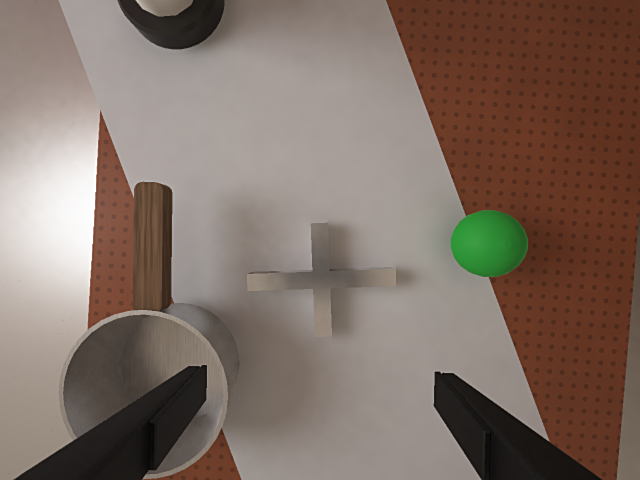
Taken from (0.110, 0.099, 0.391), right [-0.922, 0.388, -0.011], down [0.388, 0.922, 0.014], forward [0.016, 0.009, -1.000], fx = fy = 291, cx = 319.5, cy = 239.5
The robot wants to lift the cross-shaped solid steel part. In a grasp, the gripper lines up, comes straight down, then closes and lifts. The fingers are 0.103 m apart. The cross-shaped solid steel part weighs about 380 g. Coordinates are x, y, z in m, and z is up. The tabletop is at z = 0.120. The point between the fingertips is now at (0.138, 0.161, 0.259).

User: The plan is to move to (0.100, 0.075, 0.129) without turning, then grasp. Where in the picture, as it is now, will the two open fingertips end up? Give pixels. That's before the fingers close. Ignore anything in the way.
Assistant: (265, 206) and (380, 208)

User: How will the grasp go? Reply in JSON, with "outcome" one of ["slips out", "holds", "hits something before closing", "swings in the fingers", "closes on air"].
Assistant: {"outcome": "closes on air"}

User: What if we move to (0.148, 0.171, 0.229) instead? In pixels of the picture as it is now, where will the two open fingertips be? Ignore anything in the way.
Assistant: (218, 378) and (401, 383)

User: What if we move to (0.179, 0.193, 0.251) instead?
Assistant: (161, 466) and (372, 472)

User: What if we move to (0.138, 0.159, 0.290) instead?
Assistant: (169, 419) and (464, 428)

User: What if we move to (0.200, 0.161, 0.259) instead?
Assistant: (82, 434) and (305, 440)

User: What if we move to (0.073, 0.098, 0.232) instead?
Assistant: (291, 206) and (481, 210)

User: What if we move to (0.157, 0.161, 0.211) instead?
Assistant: (209, 355) and (374, 359)

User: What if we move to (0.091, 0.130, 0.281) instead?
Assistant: (265, 289) and (538, 295)

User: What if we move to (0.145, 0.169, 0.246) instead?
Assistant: (211, 389) and (416, 394)
